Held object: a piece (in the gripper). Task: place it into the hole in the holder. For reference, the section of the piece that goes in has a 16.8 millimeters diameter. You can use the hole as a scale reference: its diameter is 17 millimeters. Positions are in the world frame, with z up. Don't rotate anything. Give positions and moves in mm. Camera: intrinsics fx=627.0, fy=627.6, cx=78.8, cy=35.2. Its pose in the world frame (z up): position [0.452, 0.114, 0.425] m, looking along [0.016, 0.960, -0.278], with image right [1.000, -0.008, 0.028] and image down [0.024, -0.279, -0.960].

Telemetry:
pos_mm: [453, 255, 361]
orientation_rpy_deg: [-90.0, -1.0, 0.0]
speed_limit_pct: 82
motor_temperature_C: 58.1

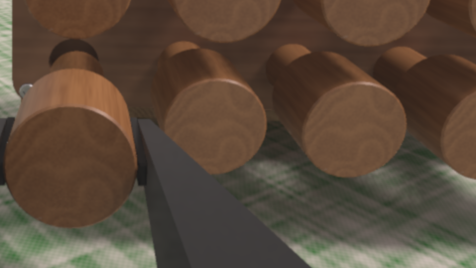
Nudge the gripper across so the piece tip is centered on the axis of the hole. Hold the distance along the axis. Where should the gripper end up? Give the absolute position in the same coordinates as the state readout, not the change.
[452, 255, 359]

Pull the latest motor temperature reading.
58.1 C
